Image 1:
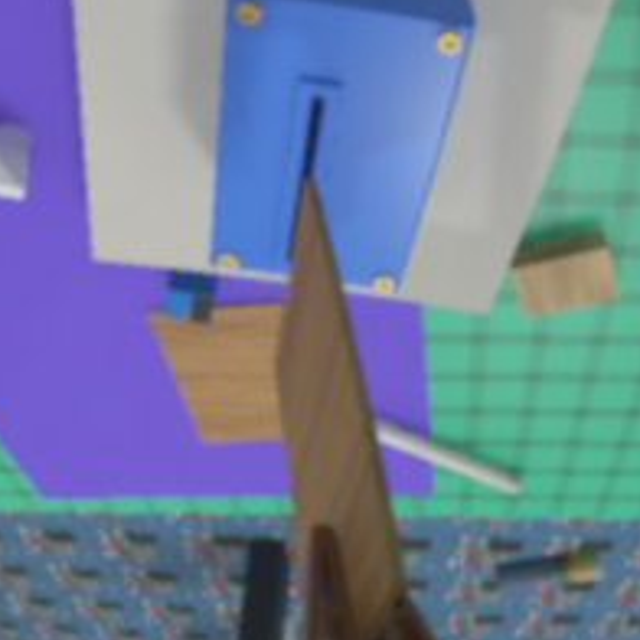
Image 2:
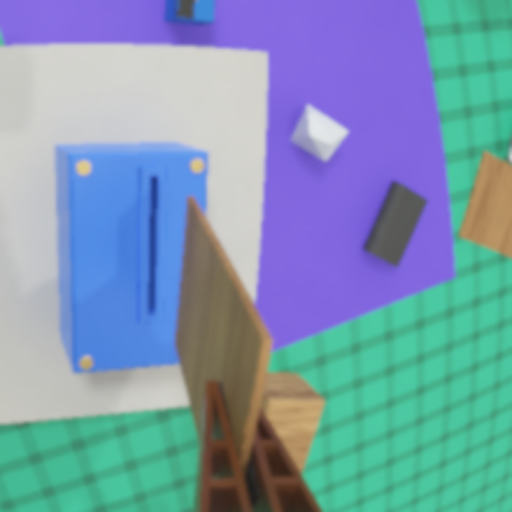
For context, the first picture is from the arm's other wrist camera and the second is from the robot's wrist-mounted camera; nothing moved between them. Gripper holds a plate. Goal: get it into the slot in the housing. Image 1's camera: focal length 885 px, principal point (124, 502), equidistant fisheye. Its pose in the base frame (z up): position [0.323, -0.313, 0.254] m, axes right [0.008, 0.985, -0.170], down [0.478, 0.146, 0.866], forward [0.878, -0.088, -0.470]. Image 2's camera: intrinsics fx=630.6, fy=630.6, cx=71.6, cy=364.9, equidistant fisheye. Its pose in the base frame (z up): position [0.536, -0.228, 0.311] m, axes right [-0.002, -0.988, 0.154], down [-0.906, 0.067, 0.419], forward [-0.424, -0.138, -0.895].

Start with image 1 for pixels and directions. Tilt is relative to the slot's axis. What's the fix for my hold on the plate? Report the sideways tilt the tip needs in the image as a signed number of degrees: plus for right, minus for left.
10°
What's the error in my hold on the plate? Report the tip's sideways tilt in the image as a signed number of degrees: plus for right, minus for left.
-10°
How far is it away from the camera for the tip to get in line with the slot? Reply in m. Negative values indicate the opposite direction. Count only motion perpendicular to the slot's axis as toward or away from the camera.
0.0006
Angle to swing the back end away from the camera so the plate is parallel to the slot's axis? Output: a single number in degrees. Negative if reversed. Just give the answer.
6
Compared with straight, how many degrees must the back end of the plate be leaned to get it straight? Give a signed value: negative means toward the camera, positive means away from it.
+6°
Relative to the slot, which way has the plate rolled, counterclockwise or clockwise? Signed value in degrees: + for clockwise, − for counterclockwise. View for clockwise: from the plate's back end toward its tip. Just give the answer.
1
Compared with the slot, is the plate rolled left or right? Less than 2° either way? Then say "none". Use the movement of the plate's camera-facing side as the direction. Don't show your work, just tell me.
none
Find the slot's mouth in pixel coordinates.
(304, 186)
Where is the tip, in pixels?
(292, 278)
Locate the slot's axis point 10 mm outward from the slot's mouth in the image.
(303, 212)
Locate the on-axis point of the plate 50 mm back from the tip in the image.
(322, 443)
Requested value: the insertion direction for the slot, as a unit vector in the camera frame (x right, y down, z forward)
[0.17, -0.87, 0.47]
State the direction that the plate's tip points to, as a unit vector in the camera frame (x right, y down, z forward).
[0.01, -0.81, 0.58]
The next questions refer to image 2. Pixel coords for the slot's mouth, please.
(153, 247)
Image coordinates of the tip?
(183, 272)
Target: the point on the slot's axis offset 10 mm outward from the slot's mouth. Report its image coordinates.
(160, 253)
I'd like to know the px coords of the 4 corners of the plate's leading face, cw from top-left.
(186, 195), (193, 195), (179, 342), (173, 341)
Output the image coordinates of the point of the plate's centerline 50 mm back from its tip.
(209, 343)
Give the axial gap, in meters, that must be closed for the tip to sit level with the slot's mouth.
0.0342 m
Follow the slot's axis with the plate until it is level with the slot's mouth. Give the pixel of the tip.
(156, 248)
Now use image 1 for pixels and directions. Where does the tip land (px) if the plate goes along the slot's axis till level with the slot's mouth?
(298, 184)
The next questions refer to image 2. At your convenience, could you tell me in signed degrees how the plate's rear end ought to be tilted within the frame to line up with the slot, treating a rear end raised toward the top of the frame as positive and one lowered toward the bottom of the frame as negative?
+7°
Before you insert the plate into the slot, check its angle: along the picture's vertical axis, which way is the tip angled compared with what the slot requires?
Up
